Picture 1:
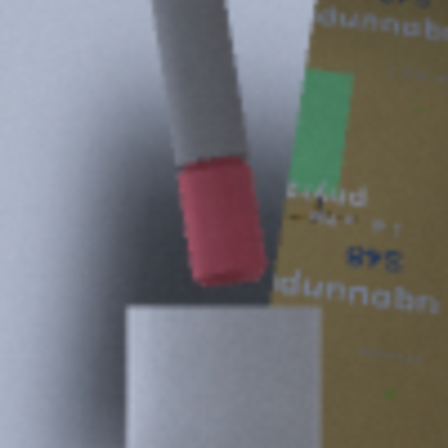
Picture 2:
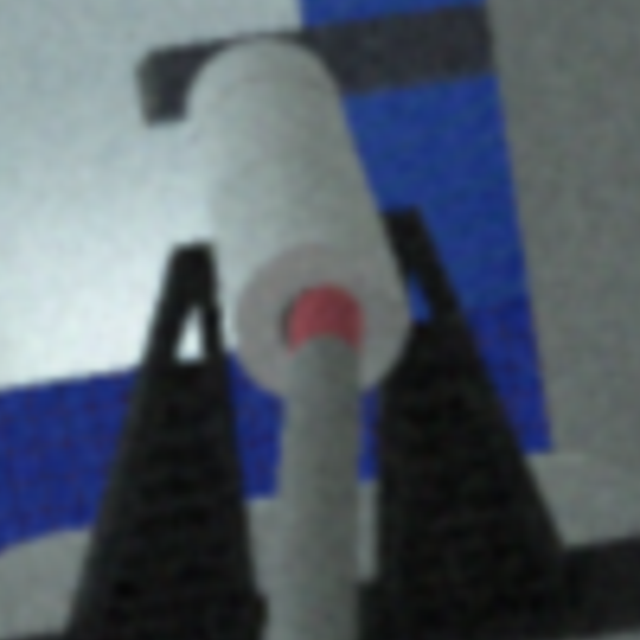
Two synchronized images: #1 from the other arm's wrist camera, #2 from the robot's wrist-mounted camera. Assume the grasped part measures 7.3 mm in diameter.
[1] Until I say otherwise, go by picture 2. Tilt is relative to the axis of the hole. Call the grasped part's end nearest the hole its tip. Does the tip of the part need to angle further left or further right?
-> Further left
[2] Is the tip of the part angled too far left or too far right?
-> Too far right
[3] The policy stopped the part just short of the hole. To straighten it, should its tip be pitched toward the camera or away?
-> Its tip should be pitched toward the camera.
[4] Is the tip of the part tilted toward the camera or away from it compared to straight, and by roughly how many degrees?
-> Away from the camera, 4°
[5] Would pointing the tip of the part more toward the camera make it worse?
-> No
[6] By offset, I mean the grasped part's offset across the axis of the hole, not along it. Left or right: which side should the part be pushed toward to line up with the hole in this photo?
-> left
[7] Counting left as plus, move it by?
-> 1.0 mm
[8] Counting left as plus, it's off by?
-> -1.0 mm
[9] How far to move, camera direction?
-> 2.1 mm away from the camera.
